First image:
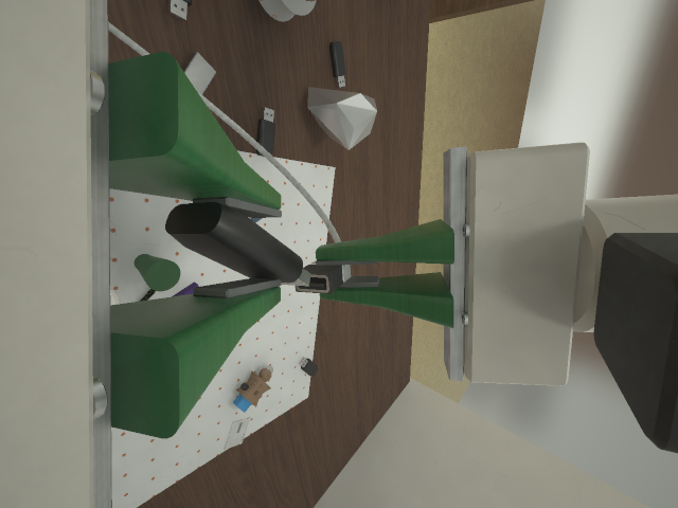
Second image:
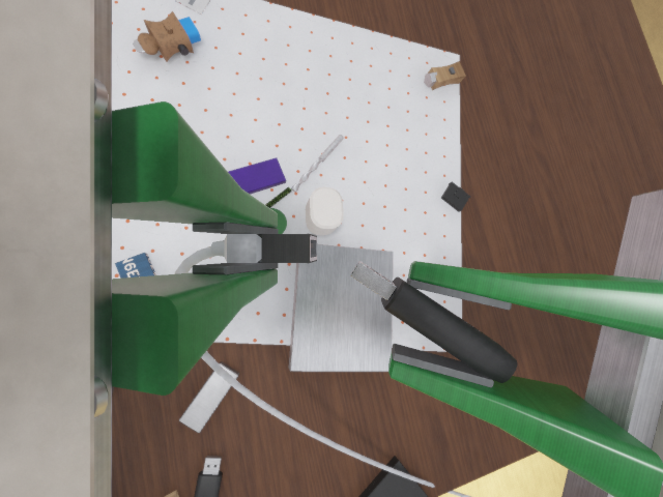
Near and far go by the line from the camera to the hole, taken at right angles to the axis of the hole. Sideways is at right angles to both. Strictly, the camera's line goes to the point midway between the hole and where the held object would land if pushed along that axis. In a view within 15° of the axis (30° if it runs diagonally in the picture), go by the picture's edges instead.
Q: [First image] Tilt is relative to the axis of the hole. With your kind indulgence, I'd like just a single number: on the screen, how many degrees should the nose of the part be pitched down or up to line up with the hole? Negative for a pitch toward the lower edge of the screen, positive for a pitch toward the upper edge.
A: +28°
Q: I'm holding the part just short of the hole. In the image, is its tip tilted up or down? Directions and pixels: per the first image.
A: Down
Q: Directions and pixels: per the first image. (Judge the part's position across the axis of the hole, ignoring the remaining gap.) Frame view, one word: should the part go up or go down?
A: down
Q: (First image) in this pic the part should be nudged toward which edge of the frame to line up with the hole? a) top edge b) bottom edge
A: b
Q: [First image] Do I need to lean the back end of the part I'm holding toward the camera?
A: No.
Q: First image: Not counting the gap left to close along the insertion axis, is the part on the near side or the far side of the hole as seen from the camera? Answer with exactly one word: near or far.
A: near
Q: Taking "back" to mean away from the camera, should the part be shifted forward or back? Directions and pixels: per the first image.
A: back
